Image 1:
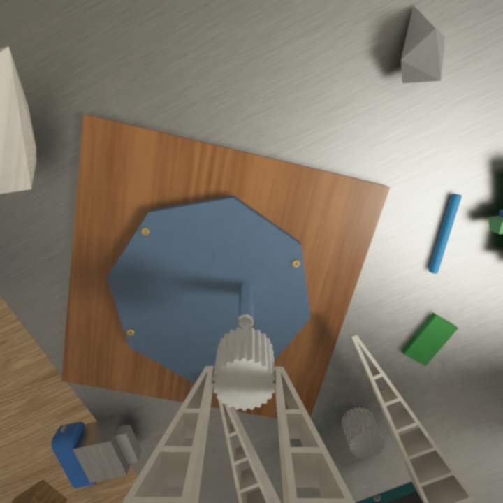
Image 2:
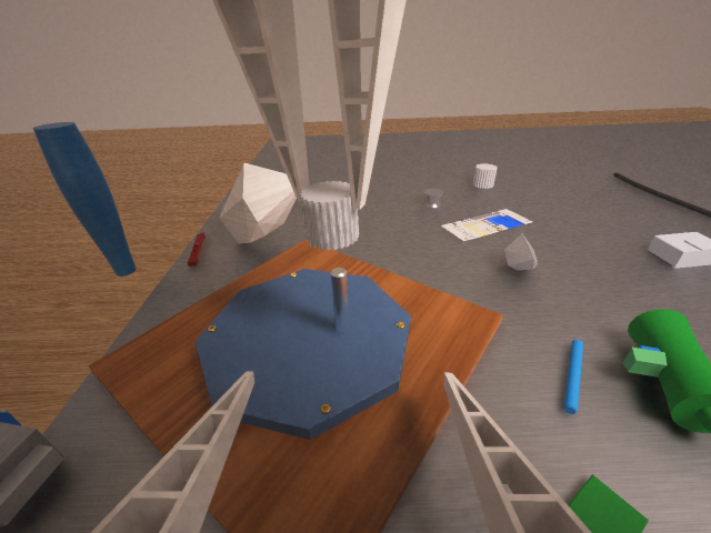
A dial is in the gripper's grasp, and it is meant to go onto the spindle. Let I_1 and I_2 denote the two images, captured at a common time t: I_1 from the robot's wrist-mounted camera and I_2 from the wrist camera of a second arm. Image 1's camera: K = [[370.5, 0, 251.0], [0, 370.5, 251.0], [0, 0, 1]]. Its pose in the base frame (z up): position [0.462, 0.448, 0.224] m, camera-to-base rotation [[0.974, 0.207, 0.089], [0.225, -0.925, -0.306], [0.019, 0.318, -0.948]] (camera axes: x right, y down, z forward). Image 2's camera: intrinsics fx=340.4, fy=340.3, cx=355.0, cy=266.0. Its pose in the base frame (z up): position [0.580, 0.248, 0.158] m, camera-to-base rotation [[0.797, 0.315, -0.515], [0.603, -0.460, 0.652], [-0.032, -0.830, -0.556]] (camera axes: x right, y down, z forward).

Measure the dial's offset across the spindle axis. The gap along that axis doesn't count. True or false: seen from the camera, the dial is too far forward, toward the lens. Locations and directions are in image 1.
False
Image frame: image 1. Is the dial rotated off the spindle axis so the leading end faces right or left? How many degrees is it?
Right, 1°
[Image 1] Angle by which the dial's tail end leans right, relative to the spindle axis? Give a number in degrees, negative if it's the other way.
-1
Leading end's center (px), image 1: (245, 350)
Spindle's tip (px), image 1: (245, 322)
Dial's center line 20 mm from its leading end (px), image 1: (244, 380)
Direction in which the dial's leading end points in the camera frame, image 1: [0.00, -0.34, 0.94]
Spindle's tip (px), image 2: (338, 270)
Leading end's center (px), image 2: (333, 236)
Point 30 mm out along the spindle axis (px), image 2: (334, 218)
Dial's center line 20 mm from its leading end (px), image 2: (328, 197)
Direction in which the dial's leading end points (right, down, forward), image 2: [0.06, 0.82, 0.57]
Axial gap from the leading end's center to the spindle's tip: 21 mm
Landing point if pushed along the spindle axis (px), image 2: (336, 272)
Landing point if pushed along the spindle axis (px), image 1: (245, 326)
